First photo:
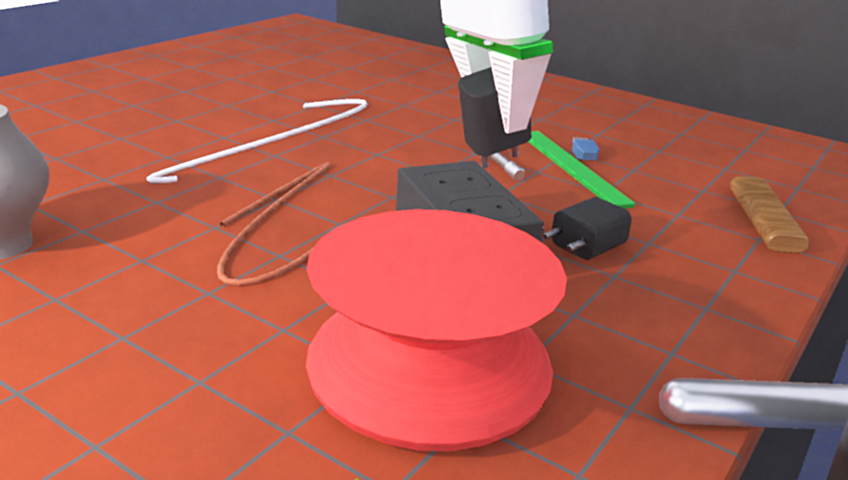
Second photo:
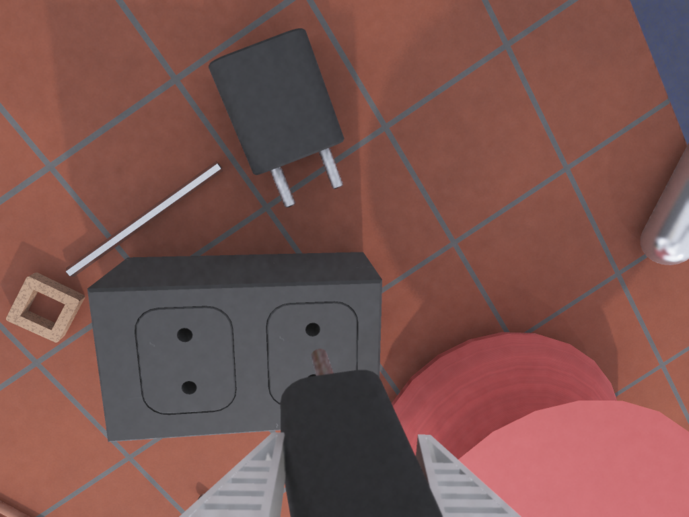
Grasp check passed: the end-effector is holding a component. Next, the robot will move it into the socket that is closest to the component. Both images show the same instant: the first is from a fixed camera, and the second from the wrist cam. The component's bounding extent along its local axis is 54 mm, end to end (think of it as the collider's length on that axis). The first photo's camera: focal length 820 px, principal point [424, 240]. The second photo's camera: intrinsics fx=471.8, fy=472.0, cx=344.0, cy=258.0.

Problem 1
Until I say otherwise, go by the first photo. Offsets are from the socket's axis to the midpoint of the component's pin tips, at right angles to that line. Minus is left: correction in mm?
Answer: -5.5 mm

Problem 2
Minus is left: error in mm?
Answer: 5.5 mm

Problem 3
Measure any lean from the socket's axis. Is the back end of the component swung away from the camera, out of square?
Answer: No

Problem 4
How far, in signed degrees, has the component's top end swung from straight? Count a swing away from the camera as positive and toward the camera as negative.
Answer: -14°

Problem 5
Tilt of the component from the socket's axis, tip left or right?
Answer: Right

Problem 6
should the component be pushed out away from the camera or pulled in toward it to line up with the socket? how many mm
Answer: pulled in toward the camera, 3.5 mm

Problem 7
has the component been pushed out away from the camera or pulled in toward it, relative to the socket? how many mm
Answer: pushed out away from the camera, 3.5 mm

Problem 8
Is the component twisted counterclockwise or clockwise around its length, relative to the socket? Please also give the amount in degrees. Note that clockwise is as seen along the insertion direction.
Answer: 0°
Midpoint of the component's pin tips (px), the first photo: [500, 161]
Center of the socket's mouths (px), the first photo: [485, 208]
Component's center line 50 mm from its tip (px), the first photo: [493, 84]
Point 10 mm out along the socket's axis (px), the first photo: [487, 193]
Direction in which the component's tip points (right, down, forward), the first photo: [0.13, 0.75, 0.65]
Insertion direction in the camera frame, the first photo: [-0.06, 0.88, 0.47]
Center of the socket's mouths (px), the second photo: [313, 355]
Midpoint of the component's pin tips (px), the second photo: [317, 380]
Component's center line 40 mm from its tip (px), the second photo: [357, 515]
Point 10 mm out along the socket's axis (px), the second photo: [314, 369]
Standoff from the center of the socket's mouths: 28.9 mm
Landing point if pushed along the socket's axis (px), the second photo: [311, 337]
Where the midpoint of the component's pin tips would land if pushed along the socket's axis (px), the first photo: [495, 207]

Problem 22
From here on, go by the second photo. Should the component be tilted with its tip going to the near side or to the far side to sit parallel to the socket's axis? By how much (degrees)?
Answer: Far side, 16°

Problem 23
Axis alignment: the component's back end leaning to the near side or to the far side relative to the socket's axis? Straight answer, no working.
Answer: Far side
